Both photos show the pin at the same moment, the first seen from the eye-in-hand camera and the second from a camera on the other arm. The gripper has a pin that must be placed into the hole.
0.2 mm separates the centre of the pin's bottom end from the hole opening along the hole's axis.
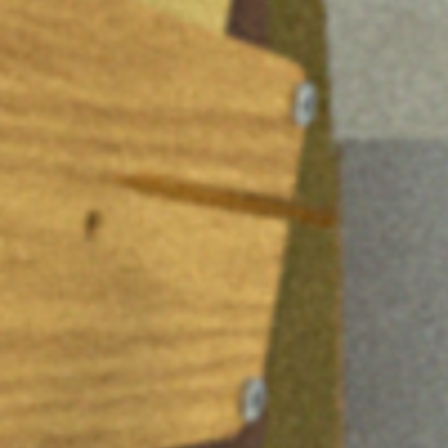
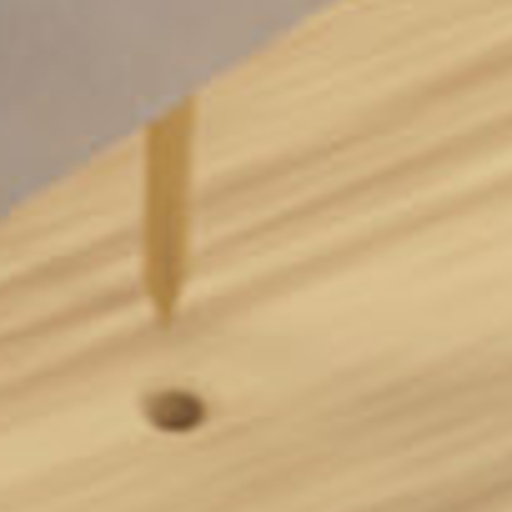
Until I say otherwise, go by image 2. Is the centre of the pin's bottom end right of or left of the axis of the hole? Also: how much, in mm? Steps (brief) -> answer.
Tip at (164, 325), hole at (175, 403)
Gap along the axis ≈ 0.2 mm
Pushed straight in, it lands at (163, 327)
Its miss has a component of 14.6 px left
Scale that way ≈ 18.02 px/mm
Offset = 14.6 / 18.02 = 0.8 mm
Answer: left, 0.8 mm
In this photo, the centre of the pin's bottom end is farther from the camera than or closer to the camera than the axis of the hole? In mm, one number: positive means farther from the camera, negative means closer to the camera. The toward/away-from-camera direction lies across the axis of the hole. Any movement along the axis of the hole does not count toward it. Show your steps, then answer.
Image 2: tip at (164, 325), hole at (175, 403)
Image 1: tip at (113, 177), hole at (93, 224)
Let g be the gap along the axis, d the offset away from image 2's camera, and s the offset to the right in image 2
s ≈ -0.8 mm
In image 2 it looks 4.4 mm out along the axis: 0.72 g + 0.69 d = 4.4
In image 1 it looks -5.7 mm across the axis (down is positive): -0.86 d + 0.51 s = -5.7
Solving: g = 0.2 mm, d = 6.2 mm
Answer: 6.2
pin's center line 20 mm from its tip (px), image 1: (277, 208)
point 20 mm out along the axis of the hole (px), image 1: (260, 257)
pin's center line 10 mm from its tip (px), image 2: (168, 192)
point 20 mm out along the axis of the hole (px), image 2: (185, 129)
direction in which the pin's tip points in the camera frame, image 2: [-0.05, 0.74, 0.67]
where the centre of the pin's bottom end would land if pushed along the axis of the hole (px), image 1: (112, 177)
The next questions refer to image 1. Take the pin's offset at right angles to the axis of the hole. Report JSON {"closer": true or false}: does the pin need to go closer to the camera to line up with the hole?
{"closer": true}
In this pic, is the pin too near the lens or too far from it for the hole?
Too far
